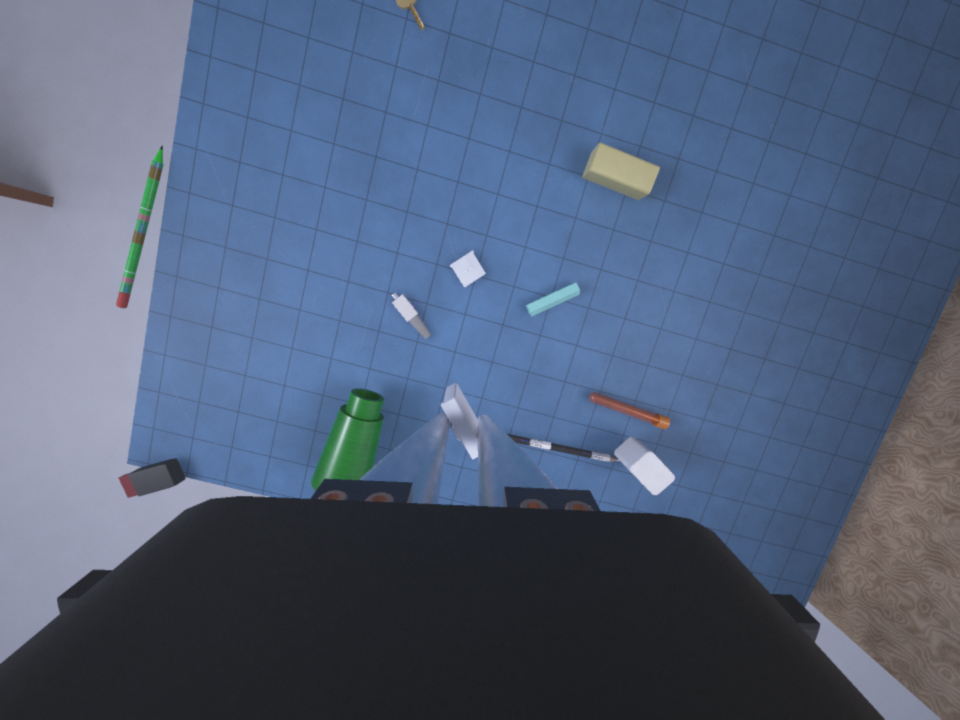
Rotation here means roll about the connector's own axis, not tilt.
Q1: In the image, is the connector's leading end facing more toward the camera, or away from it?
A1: Away

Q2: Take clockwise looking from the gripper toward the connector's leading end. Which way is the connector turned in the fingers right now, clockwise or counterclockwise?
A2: Counterclockwise
